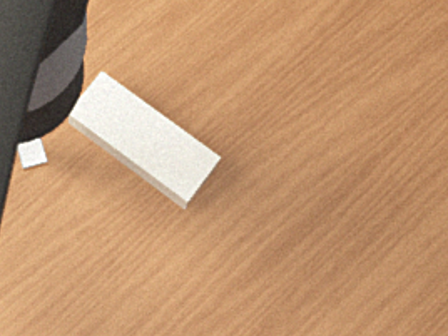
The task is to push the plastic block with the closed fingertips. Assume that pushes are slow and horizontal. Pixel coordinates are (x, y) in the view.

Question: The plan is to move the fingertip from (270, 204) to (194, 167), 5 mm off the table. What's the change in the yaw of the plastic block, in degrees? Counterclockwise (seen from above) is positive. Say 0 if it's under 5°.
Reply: 0
